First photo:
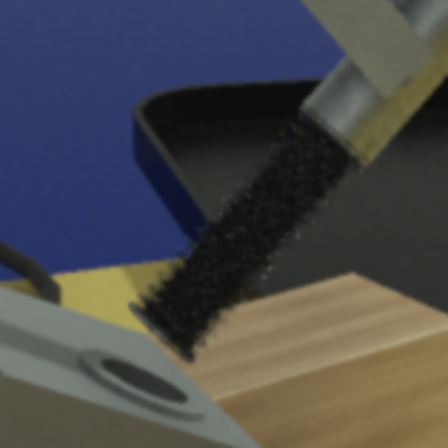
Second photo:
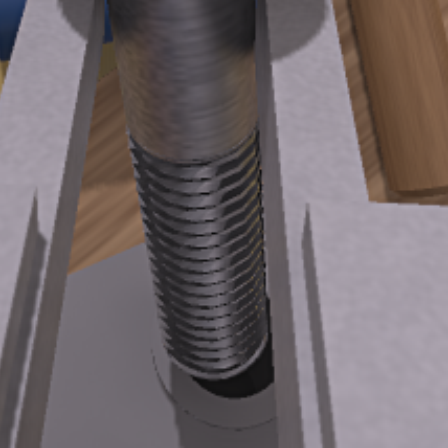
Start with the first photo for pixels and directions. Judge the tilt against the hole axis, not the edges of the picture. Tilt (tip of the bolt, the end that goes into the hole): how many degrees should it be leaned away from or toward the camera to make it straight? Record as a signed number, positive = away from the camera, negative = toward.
8°

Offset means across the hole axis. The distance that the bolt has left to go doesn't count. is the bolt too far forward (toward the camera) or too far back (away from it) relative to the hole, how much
too far back, 3 mm

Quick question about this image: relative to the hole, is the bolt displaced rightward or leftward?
It's displaced leftward.

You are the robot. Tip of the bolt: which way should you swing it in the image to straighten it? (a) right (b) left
a

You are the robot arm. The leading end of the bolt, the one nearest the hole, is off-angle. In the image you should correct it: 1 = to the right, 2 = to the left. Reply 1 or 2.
1

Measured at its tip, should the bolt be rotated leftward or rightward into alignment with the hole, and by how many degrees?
Rightward, 18°
